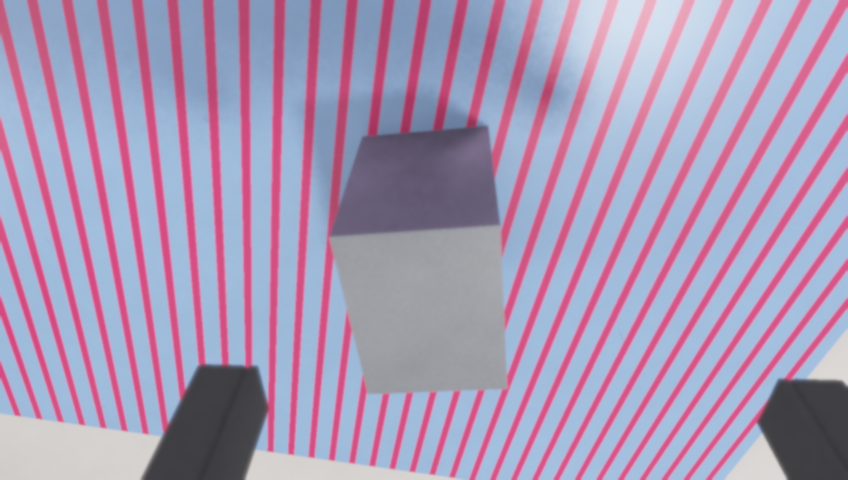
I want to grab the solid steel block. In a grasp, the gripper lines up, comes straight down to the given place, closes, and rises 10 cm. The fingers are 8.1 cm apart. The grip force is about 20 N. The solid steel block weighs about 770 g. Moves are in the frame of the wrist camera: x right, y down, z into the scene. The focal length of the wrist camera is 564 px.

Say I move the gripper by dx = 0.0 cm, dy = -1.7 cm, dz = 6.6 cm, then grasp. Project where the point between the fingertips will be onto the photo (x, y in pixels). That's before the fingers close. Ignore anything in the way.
[473, 267]

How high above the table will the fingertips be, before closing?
2.6 cm

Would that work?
Yes
